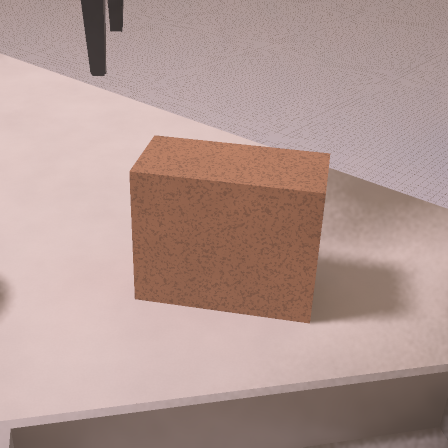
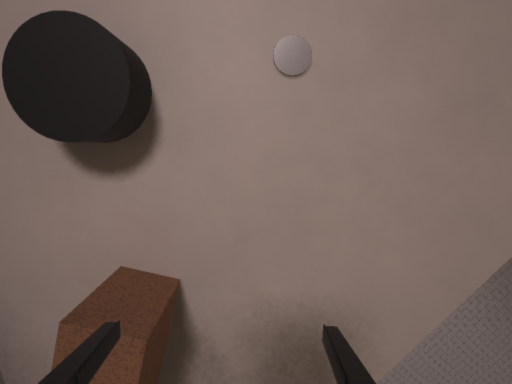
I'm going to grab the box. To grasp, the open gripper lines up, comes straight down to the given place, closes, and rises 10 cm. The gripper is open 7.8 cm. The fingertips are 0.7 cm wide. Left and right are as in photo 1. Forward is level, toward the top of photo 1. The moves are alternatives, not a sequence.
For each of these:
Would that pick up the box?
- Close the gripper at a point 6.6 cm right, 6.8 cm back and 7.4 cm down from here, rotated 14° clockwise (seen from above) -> Yes.
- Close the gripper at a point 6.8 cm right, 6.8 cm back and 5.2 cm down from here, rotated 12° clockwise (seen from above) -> Yes.
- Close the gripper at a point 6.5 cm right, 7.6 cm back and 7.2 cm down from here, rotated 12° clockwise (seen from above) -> Yes.
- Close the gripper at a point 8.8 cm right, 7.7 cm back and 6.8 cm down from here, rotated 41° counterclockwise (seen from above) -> No.
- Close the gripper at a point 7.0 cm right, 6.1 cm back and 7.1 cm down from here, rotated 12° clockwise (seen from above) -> Yes.
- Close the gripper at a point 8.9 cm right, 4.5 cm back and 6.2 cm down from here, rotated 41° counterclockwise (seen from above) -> No.
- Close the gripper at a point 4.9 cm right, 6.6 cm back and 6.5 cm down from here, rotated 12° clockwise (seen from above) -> Yes.
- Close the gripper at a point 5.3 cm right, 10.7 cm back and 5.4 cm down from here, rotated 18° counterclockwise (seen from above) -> No.
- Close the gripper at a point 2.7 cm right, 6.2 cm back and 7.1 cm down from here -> Yes.
